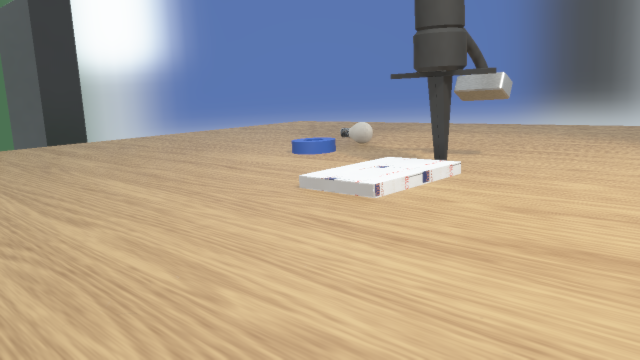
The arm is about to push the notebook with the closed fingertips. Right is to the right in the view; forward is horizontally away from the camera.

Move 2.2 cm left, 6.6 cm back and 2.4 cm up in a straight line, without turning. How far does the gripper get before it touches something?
All the way
